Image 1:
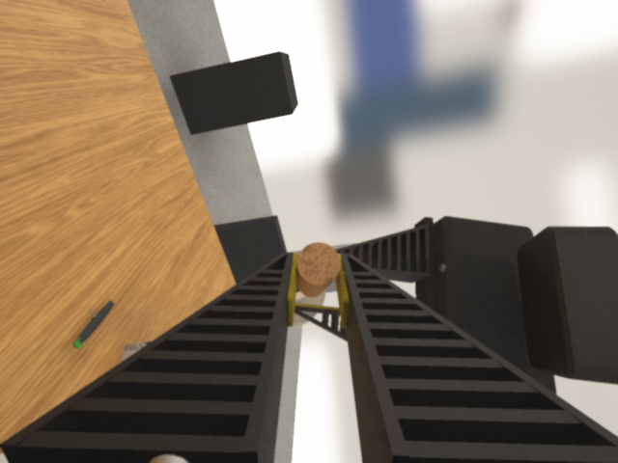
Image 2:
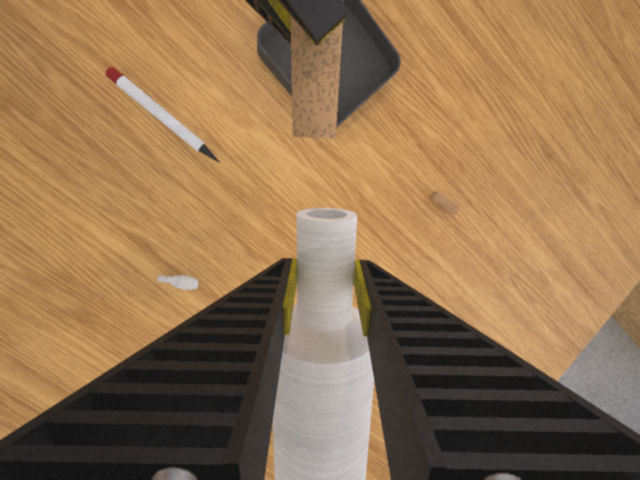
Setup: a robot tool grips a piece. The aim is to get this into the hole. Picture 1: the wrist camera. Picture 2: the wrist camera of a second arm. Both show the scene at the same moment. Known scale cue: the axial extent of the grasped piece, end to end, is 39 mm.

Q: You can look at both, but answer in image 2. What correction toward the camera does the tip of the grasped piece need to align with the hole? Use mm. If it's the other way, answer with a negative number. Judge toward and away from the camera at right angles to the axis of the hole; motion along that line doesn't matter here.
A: -9.6
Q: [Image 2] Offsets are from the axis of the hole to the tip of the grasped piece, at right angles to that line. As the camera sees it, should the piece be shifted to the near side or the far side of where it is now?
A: the far side
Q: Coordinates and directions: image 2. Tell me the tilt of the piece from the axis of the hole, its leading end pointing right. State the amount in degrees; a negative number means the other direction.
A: -0.6
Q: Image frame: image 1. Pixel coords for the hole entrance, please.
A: [293, 279]
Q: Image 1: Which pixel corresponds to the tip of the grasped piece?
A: [311, 282]
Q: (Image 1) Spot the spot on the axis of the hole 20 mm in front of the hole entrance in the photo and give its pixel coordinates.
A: [291, 272]
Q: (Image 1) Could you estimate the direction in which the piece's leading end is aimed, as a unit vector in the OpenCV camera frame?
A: [-0.05, 0.32, 0.94]
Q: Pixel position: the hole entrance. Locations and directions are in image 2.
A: [326, 214]
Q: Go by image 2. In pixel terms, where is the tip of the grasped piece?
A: [314, 137]
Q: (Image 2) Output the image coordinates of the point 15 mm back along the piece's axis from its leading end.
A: [315, 81]
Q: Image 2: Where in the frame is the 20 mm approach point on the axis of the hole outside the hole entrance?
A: [328, 154]
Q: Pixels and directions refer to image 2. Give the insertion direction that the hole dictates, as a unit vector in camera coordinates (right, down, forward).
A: [-0.02, 0.95, 0.30]
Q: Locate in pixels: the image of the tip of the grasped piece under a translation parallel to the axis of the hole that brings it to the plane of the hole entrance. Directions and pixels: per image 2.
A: [313, 220]
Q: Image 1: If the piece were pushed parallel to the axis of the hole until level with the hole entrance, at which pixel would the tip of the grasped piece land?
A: [310, 290]
